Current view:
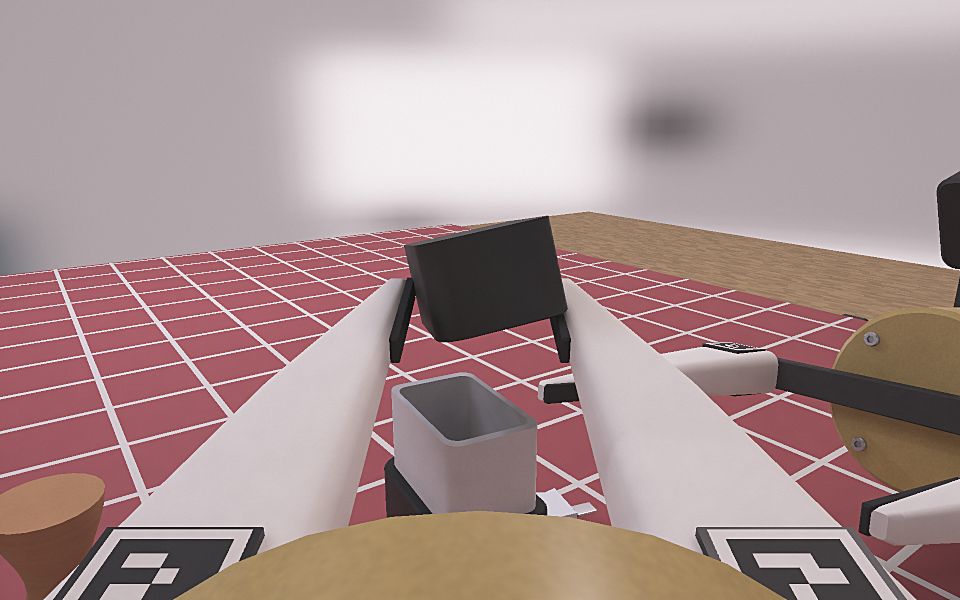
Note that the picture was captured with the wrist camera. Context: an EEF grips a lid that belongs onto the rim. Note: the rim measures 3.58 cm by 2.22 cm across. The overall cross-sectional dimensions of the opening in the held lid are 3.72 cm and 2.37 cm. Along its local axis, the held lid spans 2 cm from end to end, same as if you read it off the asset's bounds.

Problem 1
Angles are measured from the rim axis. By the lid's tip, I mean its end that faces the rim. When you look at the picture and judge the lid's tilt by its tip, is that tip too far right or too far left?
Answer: The tip is too far right.

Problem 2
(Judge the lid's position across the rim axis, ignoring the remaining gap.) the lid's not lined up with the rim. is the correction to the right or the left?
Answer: to the left

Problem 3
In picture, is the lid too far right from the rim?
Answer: Yes

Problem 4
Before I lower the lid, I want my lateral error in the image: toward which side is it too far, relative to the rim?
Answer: The right.

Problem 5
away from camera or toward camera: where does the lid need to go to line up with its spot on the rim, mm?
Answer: toward camera, 5.6 mm

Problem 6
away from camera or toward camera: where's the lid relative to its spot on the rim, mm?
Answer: away from camera, 5.6 mm

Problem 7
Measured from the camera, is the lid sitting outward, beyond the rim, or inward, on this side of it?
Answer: Outward

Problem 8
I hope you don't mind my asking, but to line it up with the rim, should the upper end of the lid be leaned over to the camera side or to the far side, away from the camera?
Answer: Camera side

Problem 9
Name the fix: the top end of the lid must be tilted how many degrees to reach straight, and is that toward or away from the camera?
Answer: 9 degrees toward the camera

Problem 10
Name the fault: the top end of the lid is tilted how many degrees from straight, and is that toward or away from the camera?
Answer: 9 degrees away from the camera
